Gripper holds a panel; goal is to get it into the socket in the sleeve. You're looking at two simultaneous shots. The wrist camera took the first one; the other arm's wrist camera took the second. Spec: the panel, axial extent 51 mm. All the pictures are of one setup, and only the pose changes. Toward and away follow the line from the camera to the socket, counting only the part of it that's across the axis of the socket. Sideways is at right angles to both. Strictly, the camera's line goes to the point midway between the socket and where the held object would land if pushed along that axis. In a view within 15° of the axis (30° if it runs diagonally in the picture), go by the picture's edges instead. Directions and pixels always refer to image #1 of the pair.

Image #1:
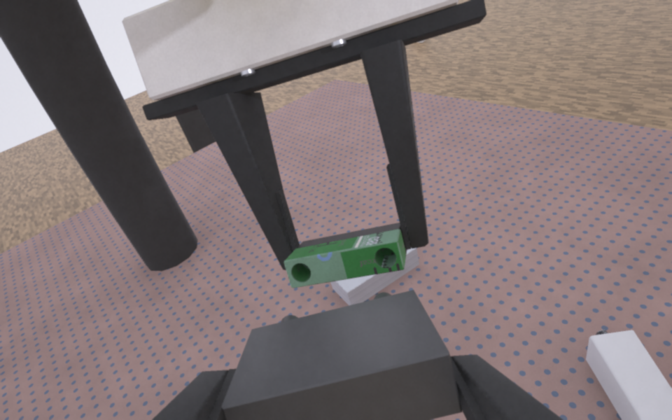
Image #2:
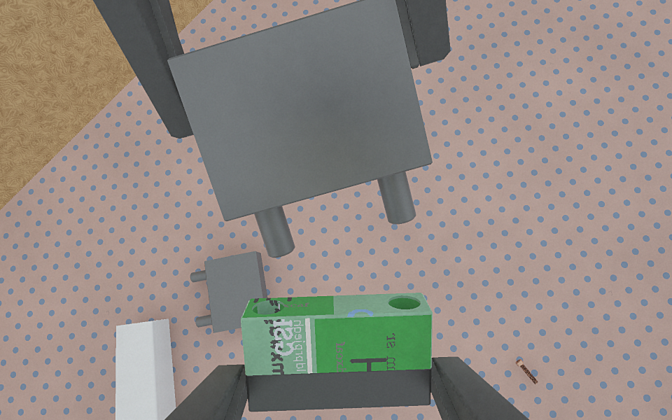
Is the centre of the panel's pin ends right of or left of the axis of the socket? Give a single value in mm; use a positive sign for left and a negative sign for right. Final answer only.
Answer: -5.7
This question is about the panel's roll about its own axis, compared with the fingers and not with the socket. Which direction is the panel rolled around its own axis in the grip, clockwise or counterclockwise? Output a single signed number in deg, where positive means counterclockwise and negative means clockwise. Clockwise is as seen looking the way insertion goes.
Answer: 11
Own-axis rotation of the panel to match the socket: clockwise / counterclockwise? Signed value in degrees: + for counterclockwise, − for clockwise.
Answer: 1
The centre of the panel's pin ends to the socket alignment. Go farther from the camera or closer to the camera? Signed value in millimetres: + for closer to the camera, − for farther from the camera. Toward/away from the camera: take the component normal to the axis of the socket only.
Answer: 10.5

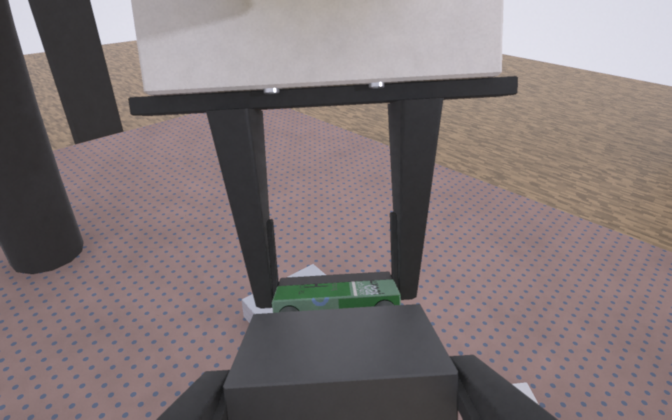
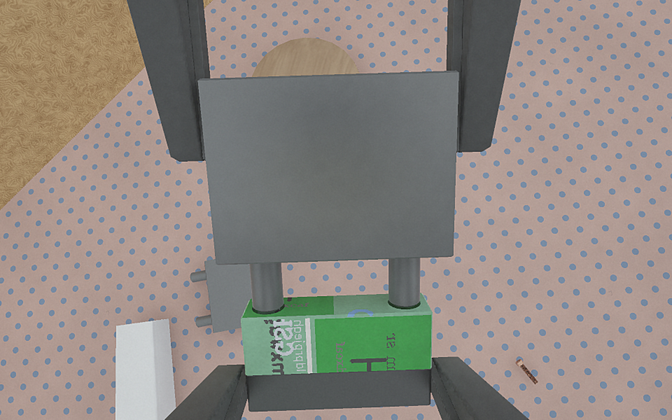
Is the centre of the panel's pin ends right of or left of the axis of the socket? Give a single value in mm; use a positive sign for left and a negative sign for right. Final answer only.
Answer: 0.0
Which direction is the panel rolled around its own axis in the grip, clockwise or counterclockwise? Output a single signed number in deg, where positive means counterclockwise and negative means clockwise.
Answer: 0
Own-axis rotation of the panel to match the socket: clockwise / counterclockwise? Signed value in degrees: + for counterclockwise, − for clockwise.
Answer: 0
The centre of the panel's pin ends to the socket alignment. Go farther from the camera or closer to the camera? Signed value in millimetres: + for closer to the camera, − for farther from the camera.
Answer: 0.0

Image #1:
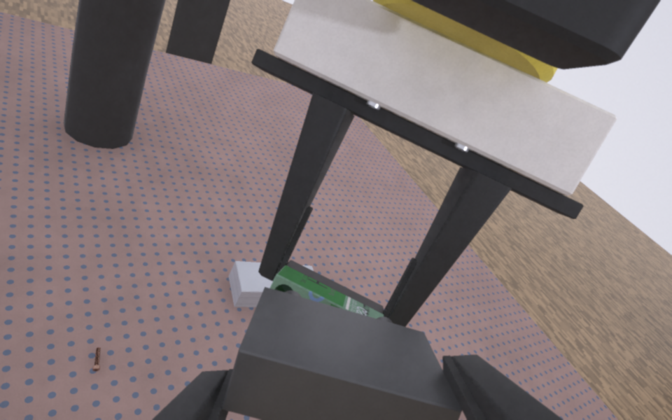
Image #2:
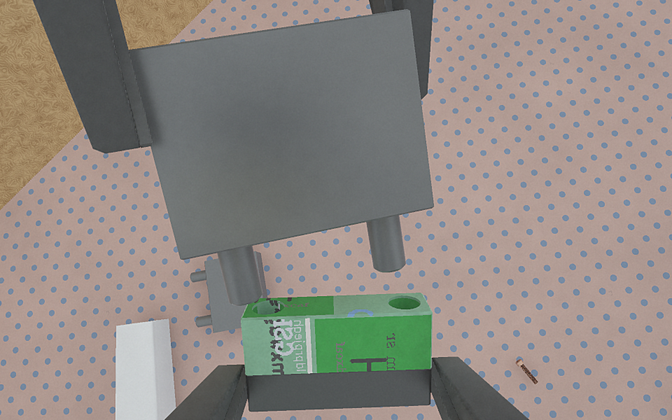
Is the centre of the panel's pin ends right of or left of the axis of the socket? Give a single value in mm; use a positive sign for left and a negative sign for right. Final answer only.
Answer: -4.3
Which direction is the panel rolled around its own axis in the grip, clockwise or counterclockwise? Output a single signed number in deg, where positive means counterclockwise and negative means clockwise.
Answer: -20
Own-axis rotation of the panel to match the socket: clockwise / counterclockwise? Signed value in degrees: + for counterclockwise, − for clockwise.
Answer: -8
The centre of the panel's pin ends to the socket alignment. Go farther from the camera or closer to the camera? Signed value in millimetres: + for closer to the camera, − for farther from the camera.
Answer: -5.3

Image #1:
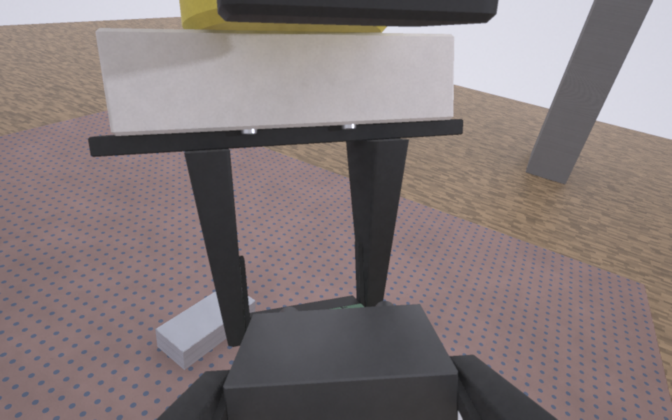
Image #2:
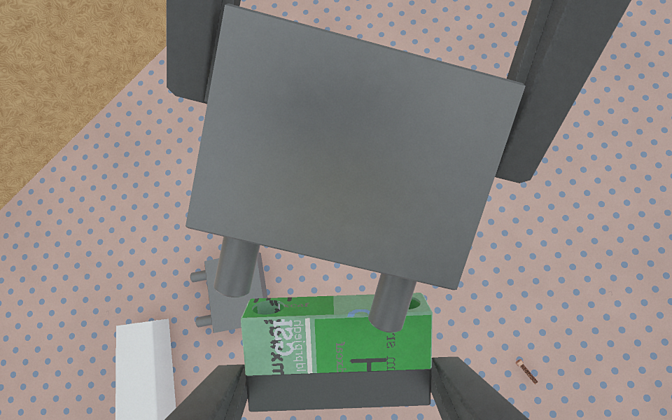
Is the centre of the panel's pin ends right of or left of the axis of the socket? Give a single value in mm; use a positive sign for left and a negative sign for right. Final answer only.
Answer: -4.9
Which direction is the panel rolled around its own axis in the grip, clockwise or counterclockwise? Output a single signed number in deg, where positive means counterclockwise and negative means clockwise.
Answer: 0
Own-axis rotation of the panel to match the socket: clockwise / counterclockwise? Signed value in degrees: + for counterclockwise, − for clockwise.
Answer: 0
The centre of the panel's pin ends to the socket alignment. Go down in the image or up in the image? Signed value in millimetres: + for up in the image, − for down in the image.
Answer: -12.8

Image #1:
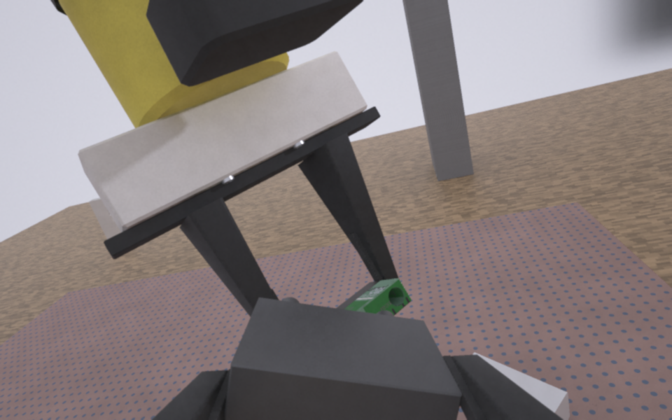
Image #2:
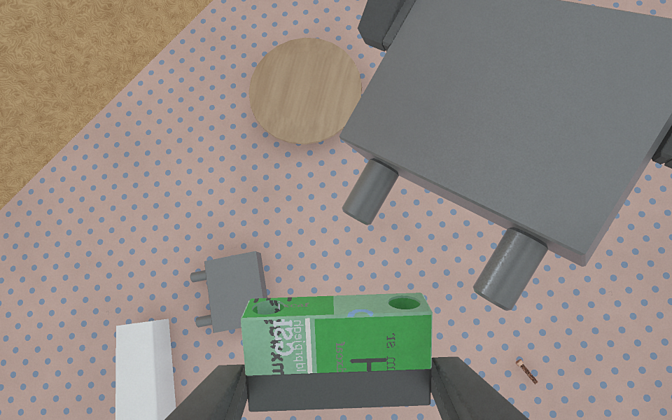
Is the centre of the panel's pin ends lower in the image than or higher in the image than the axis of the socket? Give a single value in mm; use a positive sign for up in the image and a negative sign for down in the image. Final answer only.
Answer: 2.1
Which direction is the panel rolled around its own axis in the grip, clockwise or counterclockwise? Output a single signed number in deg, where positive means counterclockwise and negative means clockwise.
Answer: -12
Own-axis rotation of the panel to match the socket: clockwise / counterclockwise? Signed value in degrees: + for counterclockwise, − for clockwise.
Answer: 38
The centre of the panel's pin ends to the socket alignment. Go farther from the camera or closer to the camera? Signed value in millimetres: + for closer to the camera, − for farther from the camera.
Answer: -21.0

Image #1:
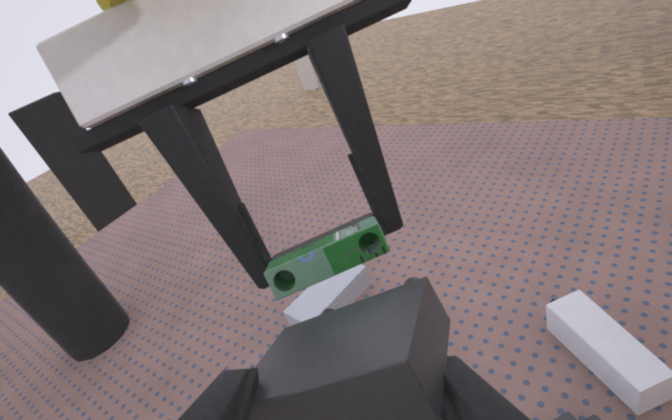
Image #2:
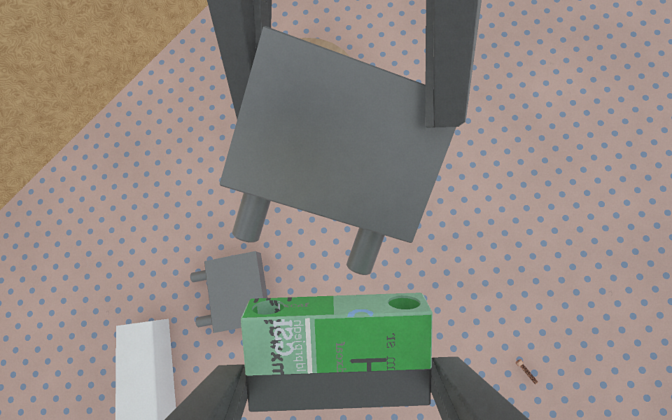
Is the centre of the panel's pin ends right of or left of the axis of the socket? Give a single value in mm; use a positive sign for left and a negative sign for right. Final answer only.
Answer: -13.3
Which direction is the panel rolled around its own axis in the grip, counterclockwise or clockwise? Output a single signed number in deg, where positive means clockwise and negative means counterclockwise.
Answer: -27
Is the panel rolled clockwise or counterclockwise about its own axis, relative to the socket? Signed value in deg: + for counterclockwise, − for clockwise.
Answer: 4
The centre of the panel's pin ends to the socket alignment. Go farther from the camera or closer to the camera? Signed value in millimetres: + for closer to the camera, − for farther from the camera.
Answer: 13.6
